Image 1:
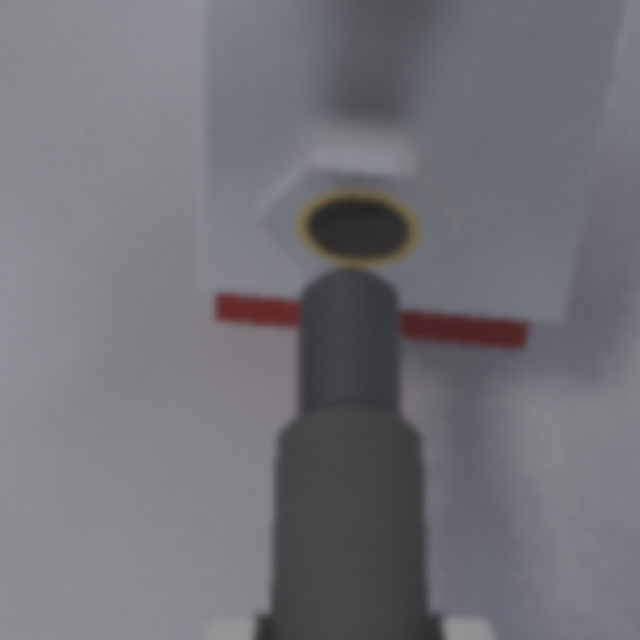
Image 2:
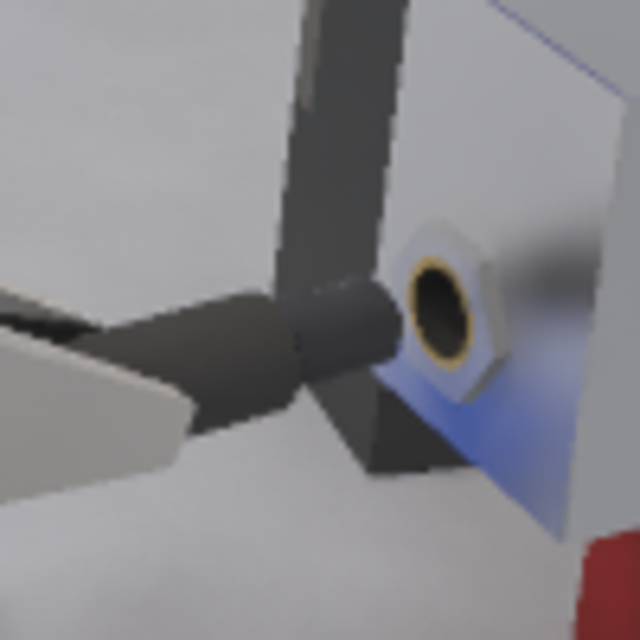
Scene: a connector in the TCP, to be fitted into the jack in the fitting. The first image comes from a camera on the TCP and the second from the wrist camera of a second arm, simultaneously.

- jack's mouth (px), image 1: (358, 228)
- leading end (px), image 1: (349, 287)
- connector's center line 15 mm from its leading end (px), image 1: (349, 458)
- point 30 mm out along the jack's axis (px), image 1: (331, 574)
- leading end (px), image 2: (383, 317)
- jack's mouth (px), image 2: (440, 312)
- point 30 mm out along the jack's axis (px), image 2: (170, 373)
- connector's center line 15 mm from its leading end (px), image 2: (255, 353)
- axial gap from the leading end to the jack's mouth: 6.3 mm
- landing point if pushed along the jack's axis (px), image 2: (438, 305)
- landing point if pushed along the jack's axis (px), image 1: (354, 223)
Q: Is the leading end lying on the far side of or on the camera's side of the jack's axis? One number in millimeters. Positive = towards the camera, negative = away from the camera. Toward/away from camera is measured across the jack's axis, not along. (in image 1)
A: +0.6
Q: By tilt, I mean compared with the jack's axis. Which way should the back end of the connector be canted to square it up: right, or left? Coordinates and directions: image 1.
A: It should be canted left.
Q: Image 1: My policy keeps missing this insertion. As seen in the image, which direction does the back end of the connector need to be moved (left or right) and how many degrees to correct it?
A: Left, 4 degrees
